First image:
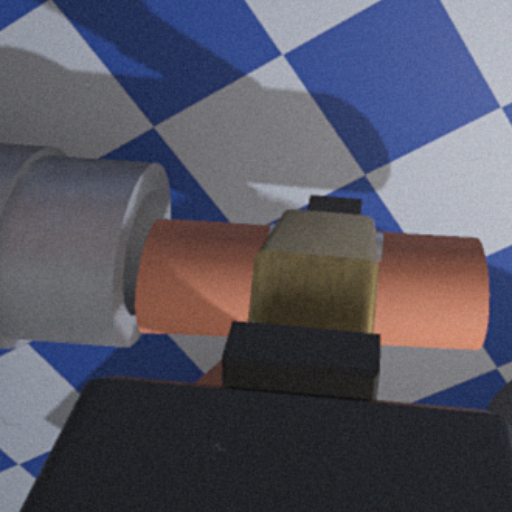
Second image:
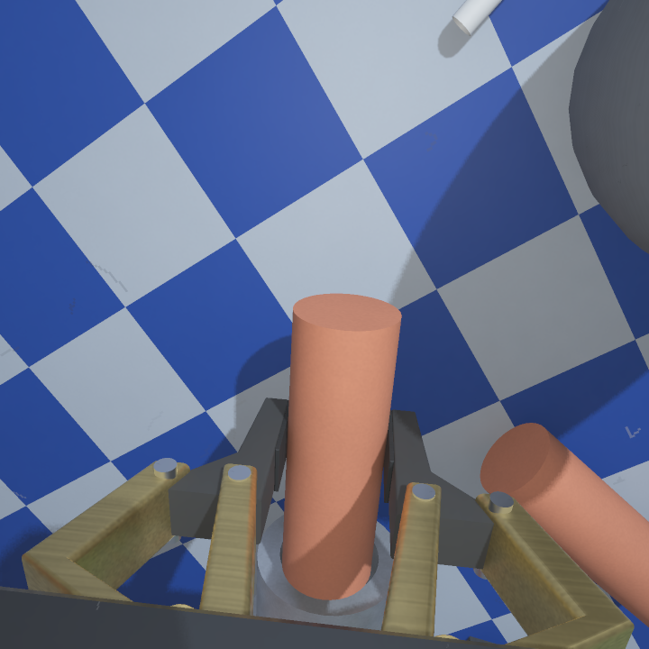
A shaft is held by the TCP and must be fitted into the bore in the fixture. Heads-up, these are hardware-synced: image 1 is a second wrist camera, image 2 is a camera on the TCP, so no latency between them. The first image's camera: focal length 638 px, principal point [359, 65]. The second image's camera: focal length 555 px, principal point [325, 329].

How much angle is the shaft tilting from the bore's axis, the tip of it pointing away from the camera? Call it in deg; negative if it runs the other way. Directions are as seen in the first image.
-1
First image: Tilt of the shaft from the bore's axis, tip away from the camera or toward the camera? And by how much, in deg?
Toward, 1 degree
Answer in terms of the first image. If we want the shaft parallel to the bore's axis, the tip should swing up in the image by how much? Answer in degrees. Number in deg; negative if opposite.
1
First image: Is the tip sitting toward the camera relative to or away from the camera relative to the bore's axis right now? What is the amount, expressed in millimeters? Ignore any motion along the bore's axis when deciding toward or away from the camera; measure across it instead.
Toward, 6 mm
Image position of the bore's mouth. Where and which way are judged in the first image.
[145, 251]
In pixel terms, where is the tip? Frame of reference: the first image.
[152, 274]
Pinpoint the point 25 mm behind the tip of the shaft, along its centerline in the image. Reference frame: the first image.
[263, 280]
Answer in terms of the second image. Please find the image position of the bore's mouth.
[329, 553]
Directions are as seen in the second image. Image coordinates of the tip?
[326, 563]
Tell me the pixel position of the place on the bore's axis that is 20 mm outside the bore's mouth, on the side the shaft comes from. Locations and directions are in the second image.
[333, 498]
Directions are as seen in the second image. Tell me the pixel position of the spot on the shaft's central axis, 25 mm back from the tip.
[332, 488]
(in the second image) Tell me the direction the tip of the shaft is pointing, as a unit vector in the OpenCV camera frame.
[-0.06, 0.93, 0.37]
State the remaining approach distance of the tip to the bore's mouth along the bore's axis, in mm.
4 mm
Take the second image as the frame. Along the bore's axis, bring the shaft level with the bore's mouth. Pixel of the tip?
[325, 574]
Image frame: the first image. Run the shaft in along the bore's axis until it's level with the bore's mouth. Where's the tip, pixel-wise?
[133, 272]
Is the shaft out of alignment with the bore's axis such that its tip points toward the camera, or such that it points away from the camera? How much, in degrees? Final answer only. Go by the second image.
Toward, 1 degree
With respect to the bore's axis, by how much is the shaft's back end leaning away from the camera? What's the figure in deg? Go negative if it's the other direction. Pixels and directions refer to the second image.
1
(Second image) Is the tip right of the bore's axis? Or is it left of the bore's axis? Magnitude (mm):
Left, 1 mm
